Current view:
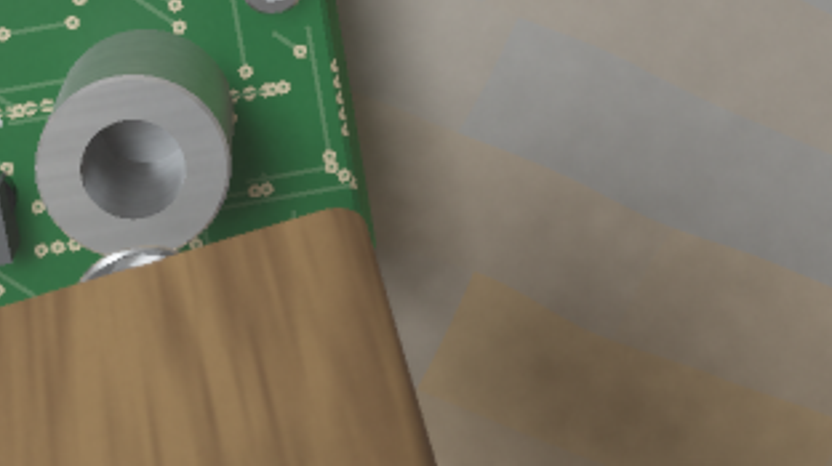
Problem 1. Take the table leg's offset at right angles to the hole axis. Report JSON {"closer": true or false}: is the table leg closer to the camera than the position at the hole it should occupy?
{"closer": true}

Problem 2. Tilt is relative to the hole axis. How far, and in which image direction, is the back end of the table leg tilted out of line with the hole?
15° to the right

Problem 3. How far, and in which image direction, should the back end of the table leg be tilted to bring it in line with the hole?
15° to the left

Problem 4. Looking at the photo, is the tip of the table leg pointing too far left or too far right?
It's pointing too far left.

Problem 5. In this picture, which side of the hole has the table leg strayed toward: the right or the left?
It has strayed toward the right.

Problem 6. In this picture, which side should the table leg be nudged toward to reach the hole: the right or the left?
It should be nudged toward the left.

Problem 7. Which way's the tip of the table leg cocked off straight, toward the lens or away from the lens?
Toward
